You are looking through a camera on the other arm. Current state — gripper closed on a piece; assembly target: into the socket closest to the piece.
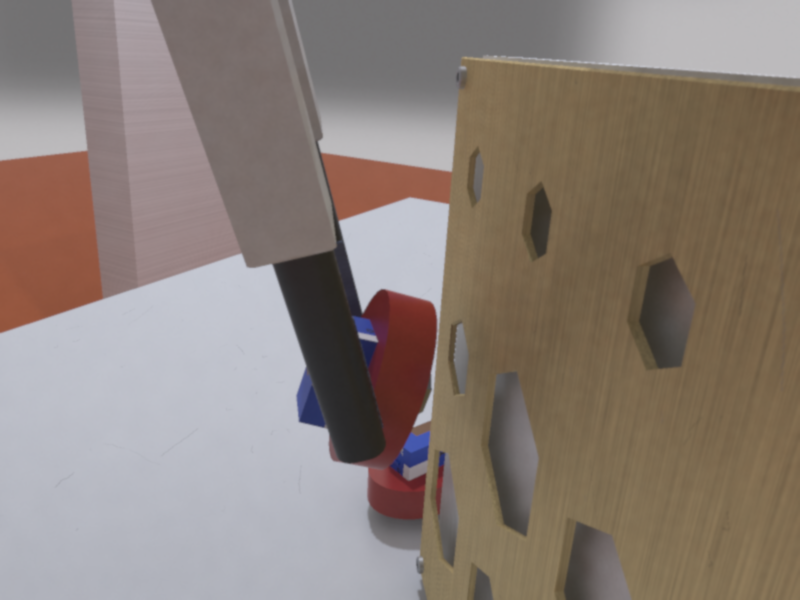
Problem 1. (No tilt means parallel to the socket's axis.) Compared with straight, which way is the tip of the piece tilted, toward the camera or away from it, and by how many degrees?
Away from the camera, 10°

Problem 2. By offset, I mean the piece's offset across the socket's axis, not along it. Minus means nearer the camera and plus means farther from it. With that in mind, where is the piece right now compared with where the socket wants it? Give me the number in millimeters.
+3.4 mm

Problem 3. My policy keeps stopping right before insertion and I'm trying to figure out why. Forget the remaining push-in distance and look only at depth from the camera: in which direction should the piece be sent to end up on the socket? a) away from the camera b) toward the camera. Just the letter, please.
b

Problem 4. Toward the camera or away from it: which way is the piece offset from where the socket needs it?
Away

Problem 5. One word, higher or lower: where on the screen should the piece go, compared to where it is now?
higher

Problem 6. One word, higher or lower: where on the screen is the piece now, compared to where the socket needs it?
lower

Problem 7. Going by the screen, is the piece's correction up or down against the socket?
The correction is up on the screen.

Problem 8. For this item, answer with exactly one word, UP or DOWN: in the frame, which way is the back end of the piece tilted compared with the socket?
UP

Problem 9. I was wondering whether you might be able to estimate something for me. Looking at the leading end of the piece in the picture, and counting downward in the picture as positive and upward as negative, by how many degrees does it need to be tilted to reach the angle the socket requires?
-13°

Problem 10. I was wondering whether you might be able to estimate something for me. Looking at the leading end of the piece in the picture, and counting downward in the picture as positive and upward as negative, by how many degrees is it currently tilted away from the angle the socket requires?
+13°
